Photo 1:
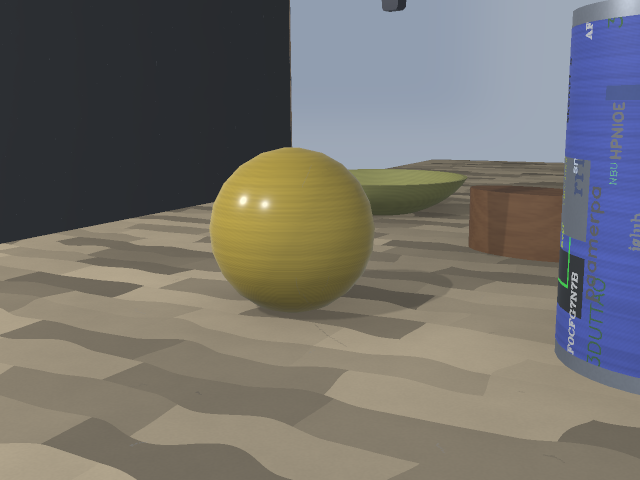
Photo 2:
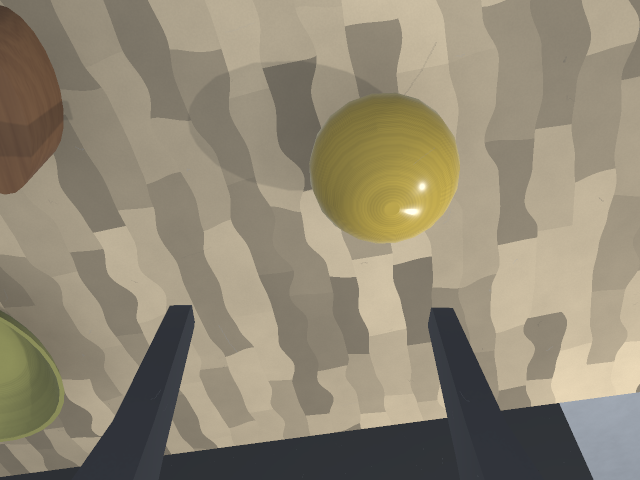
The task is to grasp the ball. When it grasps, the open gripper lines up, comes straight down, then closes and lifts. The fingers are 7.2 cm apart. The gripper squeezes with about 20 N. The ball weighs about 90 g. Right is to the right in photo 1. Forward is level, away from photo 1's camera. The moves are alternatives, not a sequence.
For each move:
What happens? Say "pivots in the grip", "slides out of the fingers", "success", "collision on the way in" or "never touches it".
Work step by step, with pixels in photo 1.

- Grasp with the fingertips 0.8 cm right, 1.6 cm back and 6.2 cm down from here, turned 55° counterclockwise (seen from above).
Open fingertips: (336, 149) and (389, 160)
Their height above the table: 6.3 cm
Way in: clear.
Between the pads: nothing. They close 0.8 cm short of it.
Answer: never touches it

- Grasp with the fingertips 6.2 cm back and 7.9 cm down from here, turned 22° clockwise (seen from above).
Open fingertips: (246, 220) and (428, 206)
Their height above the table: 4.5 cm
Way in: clear.
Between the pads: nothing. They close 0.7 cm to the side of it.
Answer: never touches it
